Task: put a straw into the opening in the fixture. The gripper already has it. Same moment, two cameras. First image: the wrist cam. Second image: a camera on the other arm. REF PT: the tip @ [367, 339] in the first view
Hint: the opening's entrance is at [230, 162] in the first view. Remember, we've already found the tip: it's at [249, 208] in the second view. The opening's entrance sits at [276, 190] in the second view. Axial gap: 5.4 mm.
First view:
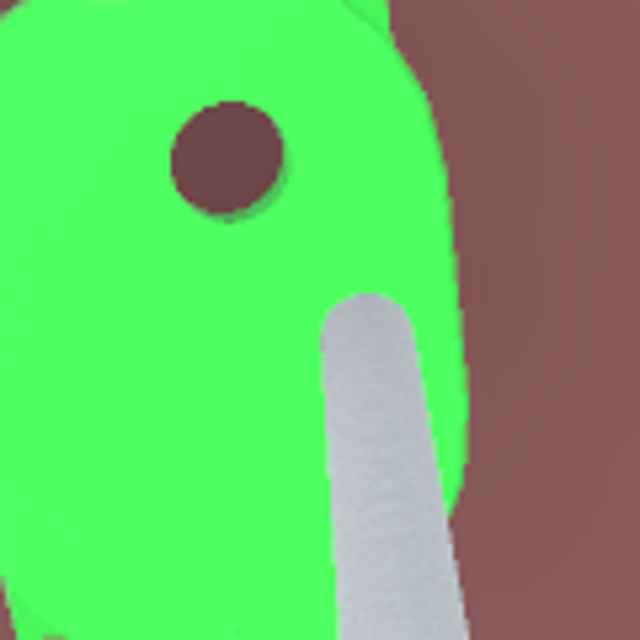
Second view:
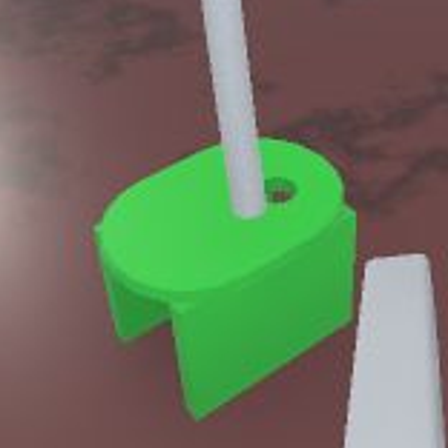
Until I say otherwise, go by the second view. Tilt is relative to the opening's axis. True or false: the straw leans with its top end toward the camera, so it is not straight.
False

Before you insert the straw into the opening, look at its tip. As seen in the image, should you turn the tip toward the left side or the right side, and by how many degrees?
The left side, 5 degrees

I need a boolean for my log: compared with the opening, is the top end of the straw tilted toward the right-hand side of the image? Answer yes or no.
no

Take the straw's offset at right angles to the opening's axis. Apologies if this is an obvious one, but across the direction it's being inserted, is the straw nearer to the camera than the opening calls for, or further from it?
nearer

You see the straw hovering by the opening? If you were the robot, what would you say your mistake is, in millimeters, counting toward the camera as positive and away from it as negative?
+10.7 mm

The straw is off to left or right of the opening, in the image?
Left

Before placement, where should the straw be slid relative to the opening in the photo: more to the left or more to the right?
It should be slid more to the right.
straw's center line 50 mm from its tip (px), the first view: [398, 598]
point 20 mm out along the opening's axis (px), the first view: [283, 224]
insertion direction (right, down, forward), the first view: [-0.14, -0.29, 0.95]
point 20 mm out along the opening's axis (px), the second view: [275, 89]
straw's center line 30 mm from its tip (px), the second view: [224, 28]
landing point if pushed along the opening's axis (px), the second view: [251, 234]
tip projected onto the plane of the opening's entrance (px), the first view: [351, 320]
